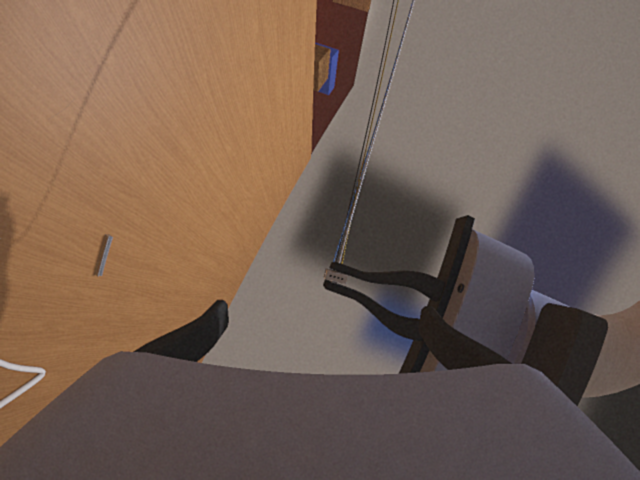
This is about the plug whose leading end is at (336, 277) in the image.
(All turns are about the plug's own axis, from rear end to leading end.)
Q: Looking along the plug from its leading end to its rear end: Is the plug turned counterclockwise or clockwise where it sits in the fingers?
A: Counterclockwise
